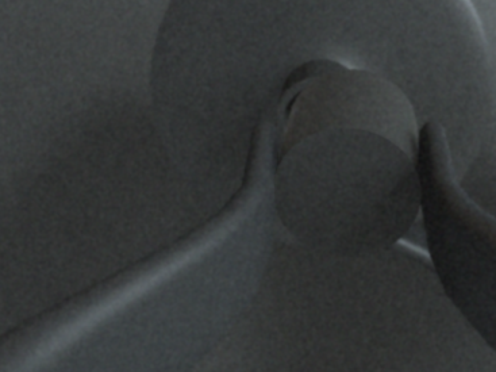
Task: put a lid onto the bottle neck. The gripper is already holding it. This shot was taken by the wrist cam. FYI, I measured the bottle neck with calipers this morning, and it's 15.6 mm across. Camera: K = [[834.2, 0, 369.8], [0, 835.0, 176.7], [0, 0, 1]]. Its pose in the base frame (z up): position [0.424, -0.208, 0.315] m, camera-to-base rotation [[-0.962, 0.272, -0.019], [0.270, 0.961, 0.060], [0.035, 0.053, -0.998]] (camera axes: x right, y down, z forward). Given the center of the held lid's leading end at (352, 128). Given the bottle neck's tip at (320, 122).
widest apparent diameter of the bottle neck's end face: 91 px
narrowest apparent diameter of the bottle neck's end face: 87 px
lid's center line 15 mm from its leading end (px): (348, 173)
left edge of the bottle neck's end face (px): (274, 120)
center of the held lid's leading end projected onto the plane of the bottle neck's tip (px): (351, 106)
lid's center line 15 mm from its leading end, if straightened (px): (354, 161)
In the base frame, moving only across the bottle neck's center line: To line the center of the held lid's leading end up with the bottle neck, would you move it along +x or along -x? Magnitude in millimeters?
+x, 6 mm
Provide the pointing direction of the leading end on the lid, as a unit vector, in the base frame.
[-0.16, -0.40, -0.90]
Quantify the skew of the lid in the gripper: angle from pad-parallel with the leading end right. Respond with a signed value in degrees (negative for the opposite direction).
3
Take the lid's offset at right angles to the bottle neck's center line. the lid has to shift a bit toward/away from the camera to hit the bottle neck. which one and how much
away, 3 mm
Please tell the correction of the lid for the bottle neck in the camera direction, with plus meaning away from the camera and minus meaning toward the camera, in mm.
+3 mm
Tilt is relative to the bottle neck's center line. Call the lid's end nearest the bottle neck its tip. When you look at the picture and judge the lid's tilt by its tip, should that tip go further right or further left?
The tip should go further left.
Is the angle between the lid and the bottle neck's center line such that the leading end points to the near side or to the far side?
near side
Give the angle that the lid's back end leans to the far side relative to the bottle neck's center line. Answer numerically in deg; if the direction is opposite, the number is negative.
7
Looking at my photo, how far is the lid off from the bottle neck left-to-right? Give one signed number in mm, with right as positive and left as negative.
+5 mm
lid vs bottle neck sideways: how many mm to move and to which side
5 mm, left
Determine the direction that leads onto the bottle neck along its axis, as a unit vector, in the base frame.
[-0.09, -0.30, -0.95]
